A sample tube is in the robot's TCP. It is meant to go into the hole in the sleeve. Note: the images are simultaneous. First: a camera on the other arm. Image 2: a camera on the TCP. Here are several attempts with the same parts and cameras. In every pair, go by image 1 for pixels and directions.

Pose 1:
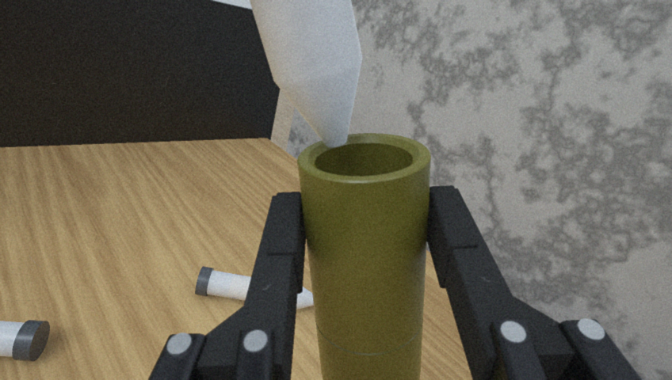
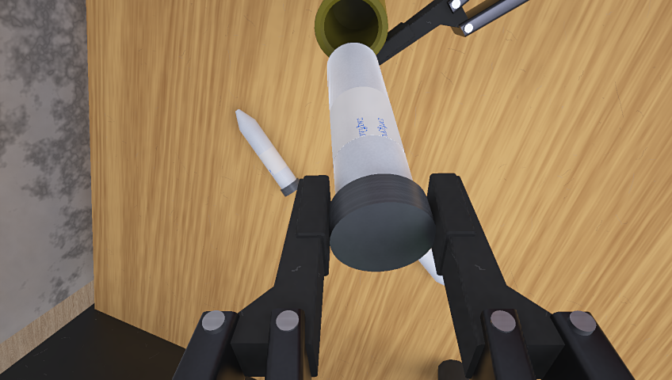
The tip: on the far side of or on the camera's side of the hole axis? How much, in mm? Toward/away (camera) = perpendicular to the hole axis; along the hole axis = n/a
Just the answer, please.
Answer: Far side, 6.2 mm
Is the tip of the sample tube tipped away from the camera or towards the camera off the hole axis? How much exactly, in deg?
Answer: Away, 2°
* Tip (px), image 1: (336, 143)
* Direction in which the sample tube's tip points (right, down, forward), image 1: [0.23, 0.86, 0.45]

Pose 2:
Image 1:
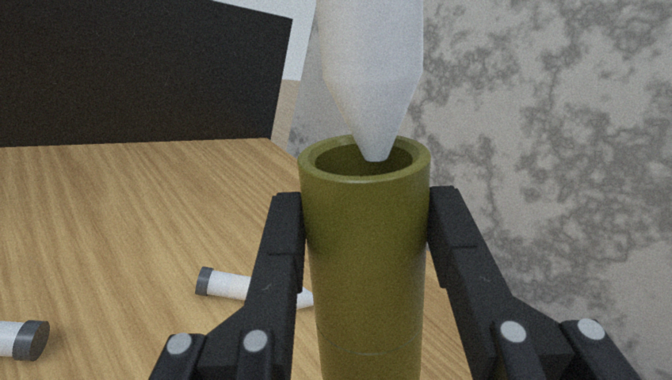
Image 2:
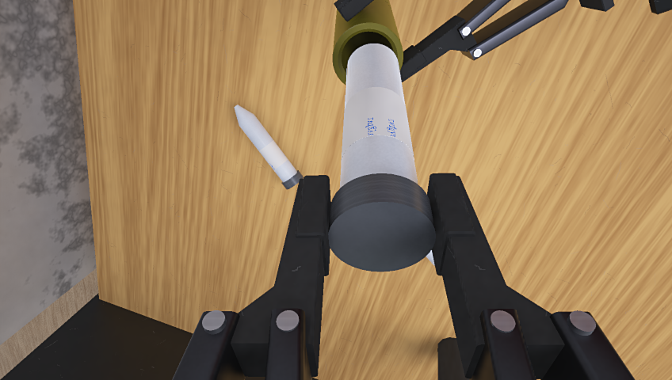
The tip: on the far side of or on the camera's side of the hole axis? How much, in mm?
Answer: Camera's side, 4.4 mm
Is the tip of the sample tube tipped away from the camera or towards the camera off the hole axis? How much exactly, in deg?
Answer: Towards, 2°
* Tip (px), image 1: (376, 157)
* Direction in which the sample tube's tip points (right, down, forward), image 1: [0.08, 0.91, 0.40]

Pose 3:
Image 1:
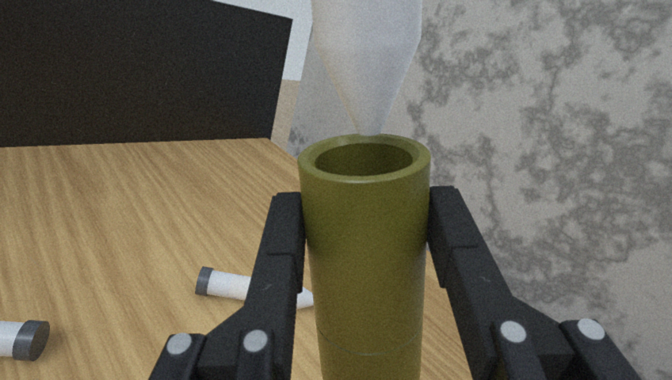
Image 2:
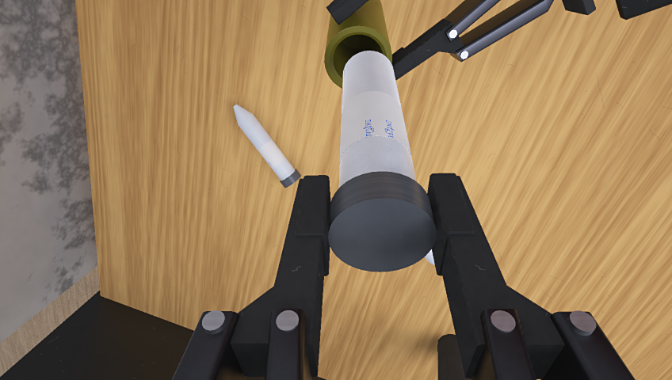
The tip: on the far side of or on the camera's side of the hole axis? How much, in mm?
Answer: Camera's side, 6.4 mm
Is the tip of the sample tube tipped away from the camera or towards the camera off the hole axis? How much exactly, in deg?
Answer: 0°
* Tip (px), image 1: (369, 131)
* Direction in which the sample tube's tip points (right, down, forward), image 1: [0.06, 0.89, 0.44]

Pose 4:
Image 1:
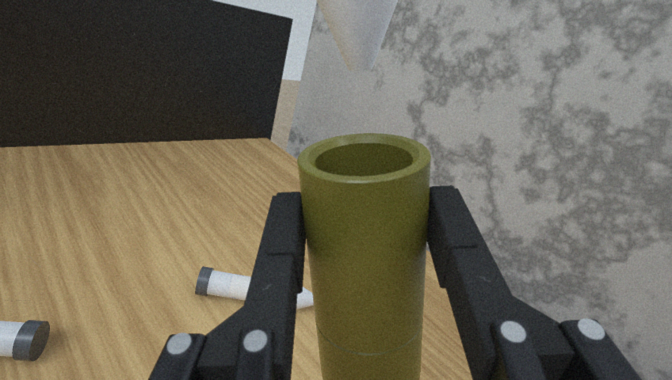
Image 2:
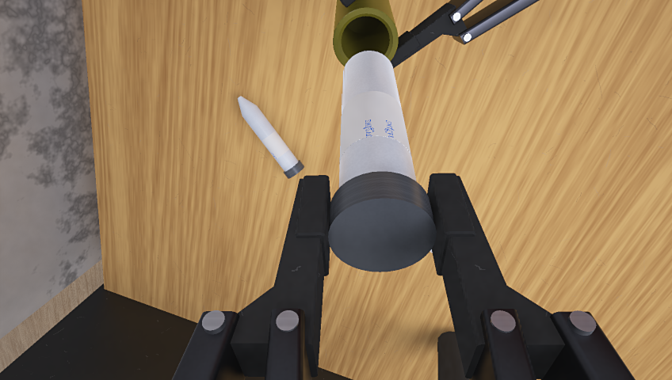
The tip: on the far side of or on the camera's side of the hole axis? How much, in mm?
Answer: 0.0 mm
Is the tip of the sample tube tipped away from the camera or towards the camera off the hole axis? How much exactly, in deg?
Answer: 0°
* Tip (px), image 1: (360, 68)
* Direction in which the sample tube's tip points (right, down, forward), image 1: [0.06, 0.90, 0.44]

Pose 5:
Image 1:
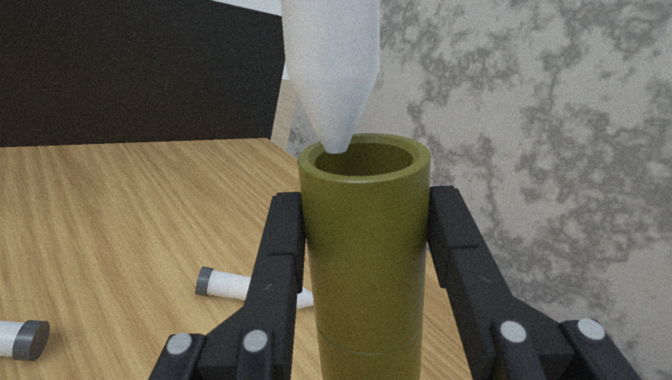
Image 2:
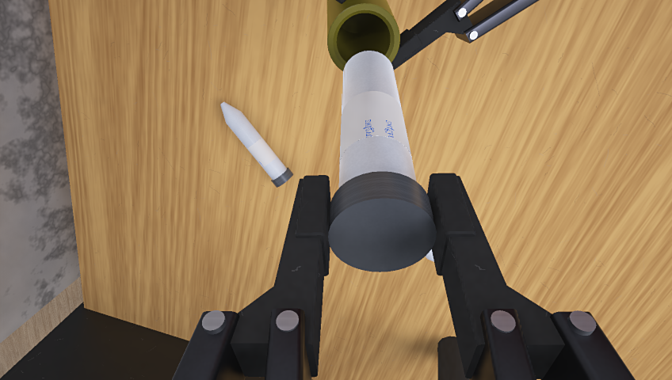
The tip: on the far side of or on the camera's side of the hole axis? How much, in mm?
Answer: Far side, 3.1 mm
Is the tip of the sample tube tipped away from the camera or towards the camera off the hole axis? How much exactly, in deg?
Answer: Towards, 2°
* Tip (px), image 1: (335, 150)
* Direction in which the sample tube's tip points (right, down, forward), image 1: [0.04, 0.91, 0.40]
